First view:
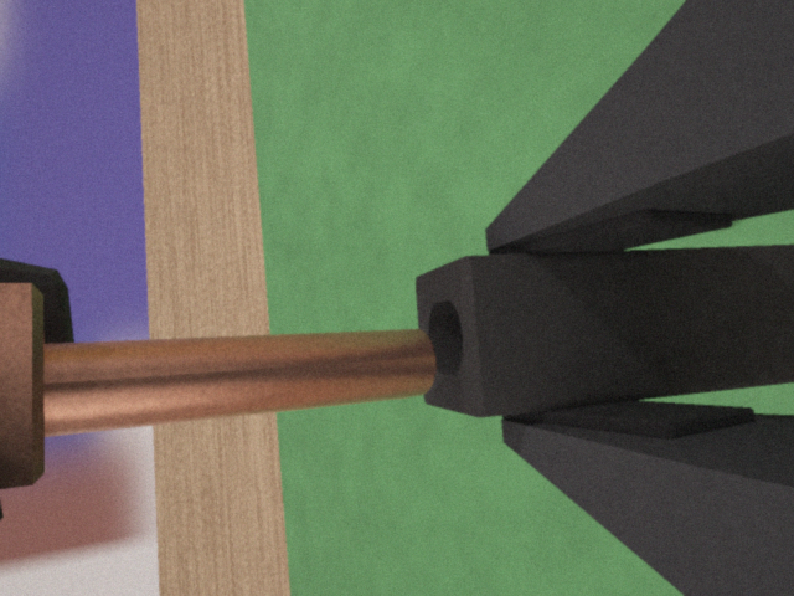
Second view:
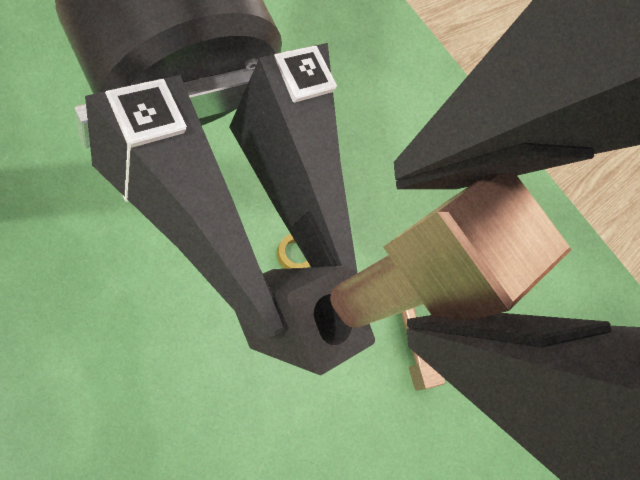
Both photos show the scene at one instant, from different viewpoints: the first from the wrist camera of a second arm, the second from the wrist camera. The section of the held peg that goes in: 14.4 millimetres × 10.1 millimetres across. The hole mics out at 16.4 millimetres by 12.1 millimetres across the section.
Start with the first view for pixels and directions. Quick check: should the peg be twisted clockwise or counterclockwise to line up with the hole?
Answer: clockwise

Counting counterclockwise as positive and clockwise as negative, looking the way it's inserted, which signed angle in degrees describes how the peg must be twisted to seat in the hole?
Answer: -9°

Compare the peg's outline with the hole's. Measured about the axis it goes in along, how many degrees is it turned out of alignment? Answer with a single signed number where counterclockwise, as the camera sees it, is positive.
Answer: +9 degrees

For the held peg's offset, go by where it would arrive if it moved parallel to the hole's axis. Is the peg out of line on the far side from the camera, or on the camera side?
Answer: On the camera side, 3 mm.

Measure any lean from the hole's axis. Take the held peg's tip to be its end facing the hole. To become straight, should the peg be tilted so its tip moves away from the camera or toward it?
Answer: It should be tilted so its tip moves toward the camera.

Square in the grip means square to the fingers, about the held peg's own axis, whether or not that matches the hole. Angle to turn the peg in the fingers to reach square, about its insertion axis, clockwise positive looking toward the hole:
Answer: +28°

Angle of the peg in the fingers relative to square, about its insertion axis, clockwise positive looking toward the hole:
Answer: -28°

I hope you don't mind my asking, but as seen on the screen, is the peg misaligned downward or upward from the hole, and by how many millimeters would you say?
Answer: Downward, 4 mm
